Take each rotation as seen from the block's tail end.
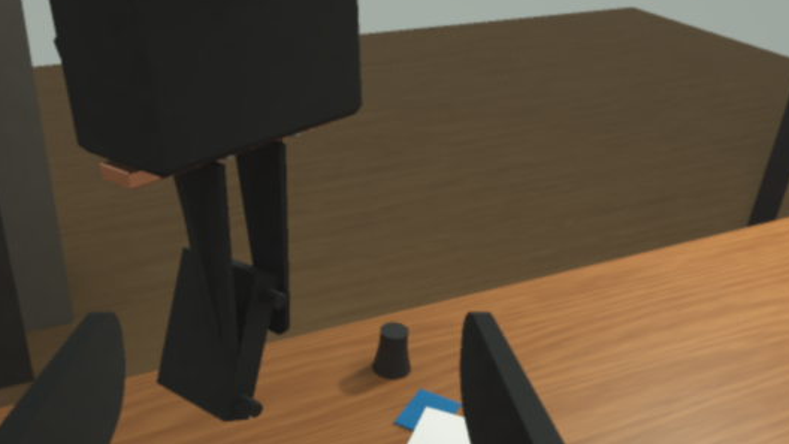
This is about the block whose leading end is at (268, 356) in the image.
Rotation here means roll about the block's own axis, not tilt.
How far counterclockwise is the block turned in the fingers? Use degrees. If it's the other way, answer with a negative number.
+25
